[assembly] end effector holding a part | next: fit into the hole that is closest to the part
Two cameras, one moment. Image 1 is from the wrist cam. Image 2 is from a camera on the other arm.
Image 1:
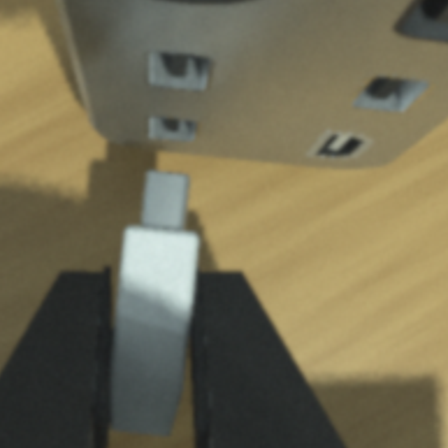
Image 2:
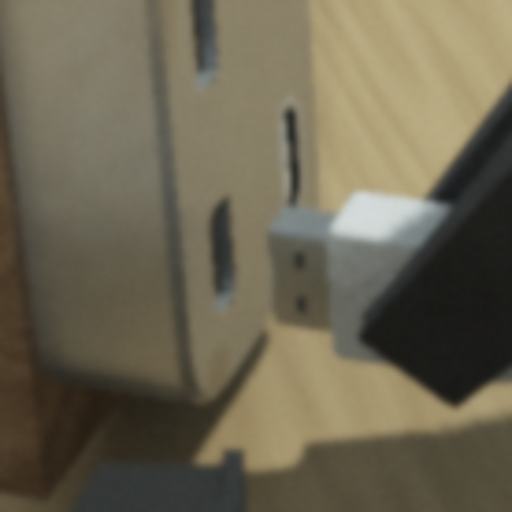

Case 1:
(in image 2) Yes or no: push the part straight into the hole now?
Yes. It's lined up and straight, so push it straight in.
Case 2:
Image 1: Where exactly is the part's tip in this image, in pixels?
(167, 179)
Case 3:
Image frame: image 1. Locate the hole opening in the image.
(172, 129)
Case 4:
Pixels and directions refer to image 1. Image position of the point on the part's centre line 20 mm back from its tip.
(151, 330)
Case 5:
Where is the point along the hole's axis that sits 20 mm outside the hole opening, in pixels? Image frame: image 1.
(158, 278)
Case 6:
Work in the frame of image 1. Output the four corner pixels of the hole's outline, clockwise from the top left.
(149, 115), (198, 120), (193, 141), (149, 137)
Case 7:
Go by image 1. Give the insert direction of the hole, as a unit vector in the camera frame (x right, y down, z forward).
[0.10, -0.99, 0.13]
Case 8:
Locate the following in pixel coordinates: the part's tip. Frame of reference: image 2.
(279, 265)
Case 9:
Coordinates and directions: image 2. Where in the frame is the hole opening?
(222, 255)
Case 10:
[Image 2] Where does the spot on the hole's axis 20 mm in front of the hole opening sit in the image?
(391, 280)
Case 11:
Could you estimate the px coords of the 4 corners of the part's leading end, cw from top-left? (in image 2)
(285, 201), (291, 300), (273, 327), (267, 227)
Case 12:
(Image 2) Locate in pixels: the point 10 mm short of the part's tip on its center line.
(364, 278)
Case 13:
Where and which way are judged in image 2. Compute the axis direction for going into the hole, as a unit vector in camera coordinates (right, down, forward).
[-0.95, -0.14, 0.28]
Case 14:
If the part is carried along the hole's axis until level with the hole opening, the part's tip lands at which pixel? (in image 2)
(222, 256)
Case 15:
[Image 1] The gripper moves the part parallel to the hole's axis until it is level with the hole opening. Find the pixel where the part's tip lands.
(172, 129)
